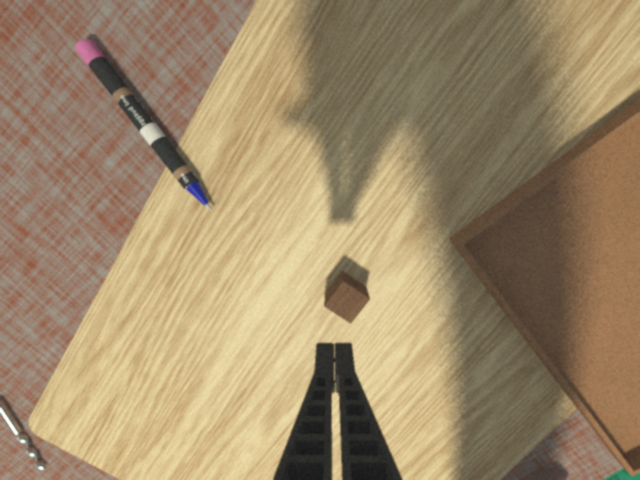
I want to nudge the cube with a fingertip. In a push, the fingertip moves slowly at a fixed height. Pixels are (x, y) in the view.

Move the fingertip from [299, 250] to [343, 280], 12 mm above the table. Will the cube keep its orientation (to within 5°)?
No
